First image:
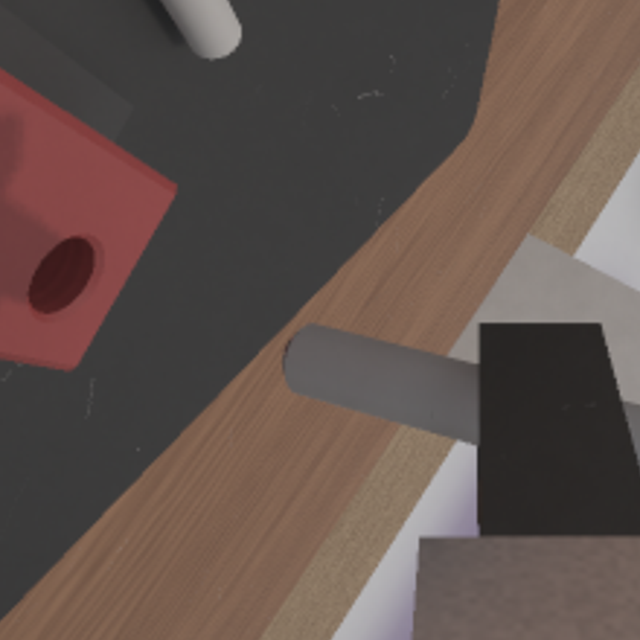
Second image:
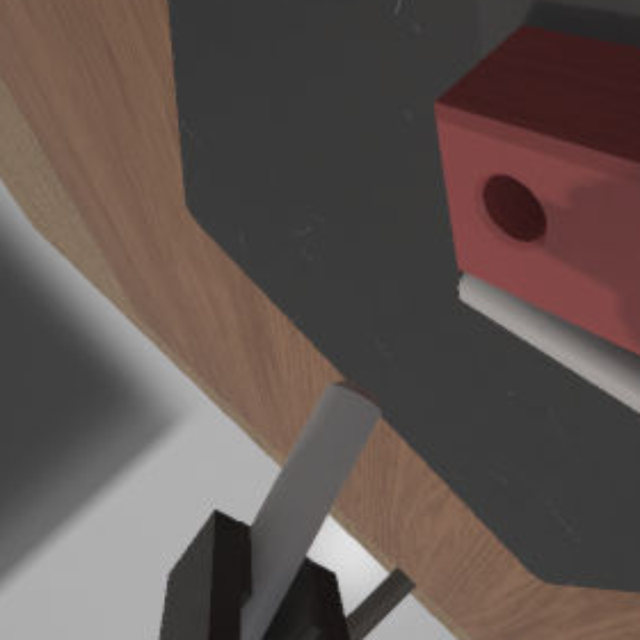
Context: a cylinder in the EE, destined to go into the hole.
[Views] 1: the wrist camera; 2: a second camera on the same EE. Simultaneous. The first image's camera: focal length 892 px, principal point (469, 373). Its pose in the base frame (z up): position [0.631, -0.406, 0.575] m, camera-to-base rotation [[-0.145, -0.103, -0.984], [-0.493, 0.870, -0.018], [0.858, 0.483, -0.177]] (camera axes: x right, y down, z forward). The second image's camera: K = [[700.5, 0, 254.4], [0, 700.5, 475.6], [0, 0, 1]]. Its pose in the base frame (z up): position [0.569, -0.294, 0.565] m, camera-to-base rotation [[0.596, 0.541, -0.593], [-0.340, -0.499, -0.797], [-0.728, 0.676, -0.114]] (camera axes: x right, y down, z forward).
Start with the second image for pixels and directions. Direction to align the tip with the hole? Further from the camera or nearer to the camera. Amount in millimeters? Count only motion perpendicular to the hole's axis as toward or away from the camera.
Nearer, 6 mm

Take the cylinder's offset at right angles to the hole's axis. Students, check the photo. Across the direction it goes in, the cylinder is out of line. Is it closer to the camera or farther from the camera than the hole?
Farther

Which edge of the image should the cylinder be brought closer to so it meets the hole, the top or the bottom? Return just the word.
top

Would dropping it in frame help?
No

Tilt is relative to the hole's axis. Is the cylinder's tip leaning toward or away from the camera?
It's leaning toward the camera.

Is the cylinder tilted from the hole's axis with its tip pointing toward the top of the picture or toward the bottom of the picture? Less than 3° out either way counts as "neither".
Up

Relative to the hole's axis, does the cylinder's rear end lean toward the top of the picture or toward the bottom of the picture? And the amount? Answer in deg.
Down, 19°
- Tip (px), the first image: (296, 356)
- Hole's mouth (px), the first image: (67, 278)
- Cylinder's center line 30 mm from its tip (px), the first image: (463, 400)
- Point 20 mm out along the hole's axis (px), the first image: (161, 335)
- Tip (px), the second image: (359, 390)
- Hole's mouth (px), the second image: (509, 213)
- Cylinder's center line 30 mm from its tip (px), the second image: (283, 531)
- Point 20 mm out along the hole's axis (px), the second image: (434, 282)
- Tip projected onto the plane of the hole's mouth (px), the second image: (512, 247)
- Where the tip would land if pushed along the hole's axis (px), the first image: (91, 236)
